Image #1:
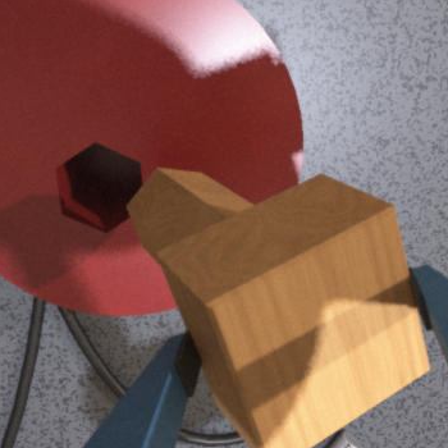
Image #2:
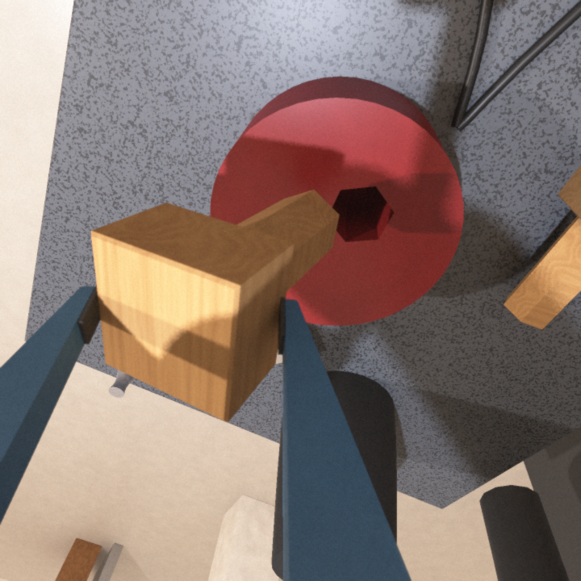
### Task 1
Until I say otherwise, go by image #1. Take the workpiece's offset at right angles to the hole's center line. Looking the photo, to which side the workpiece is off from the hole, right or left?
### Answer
Right
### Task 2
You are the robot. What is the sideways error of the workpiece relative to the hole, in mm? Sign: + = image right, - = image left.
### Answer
+27.5 mm
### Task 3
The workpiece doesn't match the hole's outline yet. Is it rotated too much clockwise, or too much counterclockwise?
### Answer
It's rotated too much counterclockwise.
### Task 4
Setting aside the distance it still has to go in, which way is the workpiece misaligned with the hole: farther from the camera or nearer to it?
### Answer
Nearer
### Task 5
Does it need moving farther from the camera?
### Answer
Yes.
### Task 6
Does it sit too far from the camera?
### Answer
No.
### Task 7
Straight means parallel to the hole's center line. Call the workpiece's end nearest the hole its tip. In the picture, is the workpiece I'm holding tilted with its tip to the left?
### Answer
Yes
